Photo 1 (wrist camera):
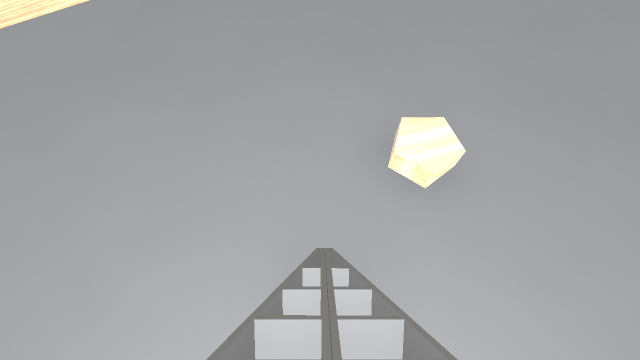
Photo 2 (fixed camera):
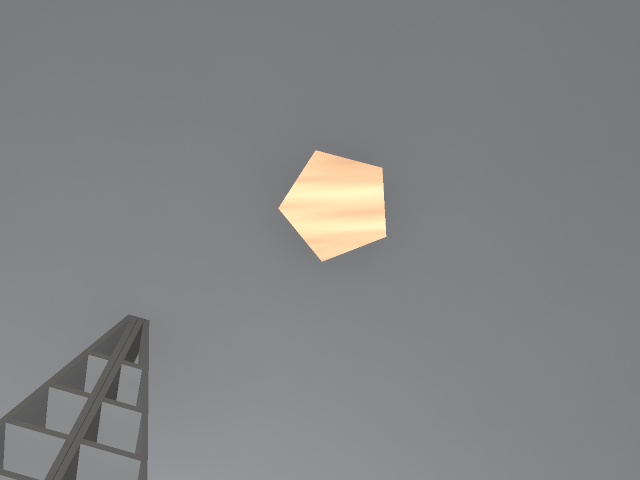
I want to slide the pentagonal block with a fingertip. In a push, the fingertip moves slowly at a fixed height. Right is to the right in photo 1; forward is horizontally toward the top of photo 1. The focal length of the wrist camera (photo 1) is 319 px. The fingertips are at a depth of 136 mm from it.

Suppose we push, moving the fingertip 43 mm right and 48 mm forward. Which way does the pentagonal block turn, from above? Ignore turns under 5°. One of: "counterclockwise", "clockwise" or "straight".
straight

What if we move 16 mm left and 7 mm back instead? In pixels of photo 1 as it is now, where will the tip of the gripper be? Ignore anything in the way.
(286, 279)

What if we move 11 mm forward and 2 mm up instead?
(324, 235)

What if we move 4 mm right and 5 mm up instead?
(334, 260)

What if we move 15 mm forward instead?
(324, 229)
